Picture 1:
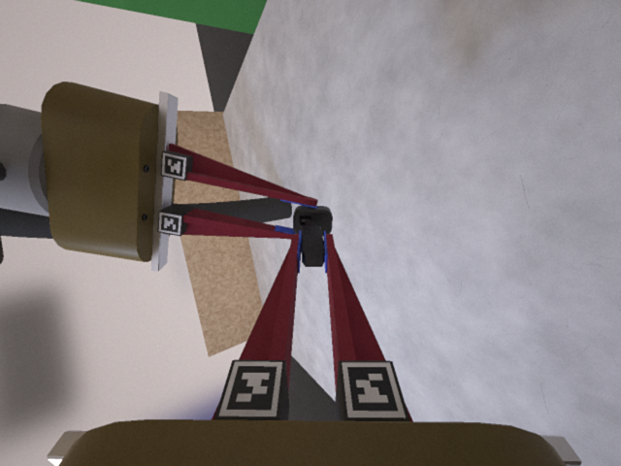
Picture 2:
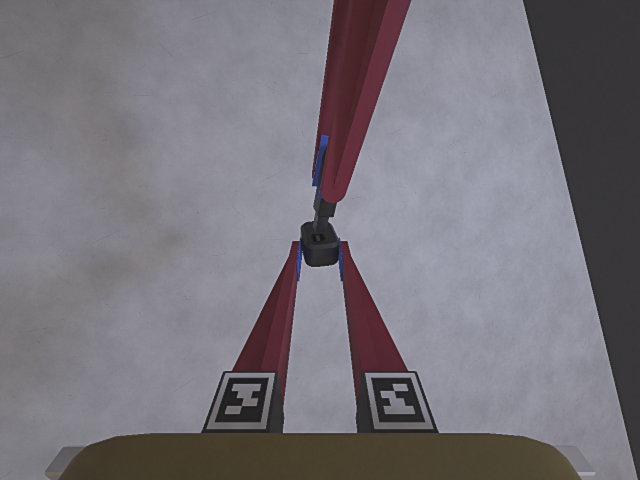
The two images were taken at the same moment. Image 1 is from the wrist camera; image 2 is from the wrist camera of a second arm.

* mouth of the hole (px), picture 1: [305, 220]
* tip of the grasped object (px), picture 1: [310, 224]
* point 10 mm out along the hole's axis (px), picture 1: [305, 224]
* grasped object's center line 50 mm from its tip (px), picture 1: [313, 261]
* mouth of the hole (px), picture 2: [318, 237]
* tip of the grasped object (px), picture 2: [319, 229]
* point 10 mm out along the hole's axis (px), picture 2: [318, 223]
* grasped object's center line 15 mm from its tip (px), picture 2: [323, 207]
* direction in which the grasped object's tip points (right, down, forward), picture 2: [-0.18, 0.86, 0.48]
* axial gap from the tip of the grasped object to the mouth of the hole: 3 mm
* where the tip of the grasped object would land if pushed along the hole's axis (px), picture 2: [319, 233]
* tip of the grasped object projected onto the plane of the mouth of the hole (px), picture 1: [310, 222]
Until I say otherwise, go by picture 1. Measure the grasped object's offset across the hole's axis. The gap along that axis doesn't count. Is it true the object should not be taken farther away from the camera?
Yes
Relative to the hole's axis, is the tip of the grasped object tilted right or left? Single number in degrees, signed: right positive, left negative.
-3.4
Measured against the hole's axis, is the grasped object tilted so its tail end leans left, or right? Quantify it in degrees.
right, 3.4°
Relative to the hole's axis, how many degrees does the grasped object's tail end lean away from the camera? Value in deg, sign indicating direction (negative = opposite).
10.3
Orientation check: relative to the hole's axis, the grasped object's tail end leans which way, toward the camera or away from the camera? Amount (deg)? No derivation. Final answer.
away, 10.3°
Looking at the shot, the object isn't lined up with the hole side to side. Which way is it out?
Right
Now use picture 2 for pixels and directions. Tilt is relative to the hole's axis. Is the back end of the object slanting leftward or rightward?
It slants rightward.
